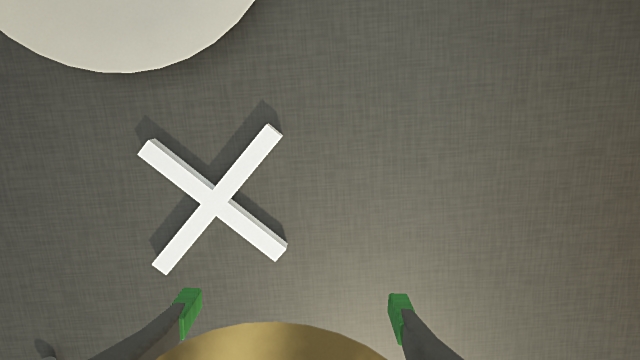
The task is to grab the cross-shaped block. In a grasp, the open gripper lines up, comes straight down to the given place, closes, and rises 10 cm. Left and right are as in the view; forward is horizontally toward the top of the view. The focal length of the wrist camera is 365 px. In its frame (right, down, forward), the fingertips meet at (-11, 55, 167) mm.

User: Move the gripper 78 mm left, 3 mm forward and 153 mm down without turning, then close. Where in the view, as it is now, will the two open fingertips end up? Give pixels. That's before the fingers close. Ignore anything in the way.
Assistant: (166, 201) and (264, 204)

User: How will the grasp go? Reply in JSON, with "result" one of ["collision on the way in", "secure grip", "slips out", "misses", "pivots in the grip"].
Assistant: {"result": "secure grip"}
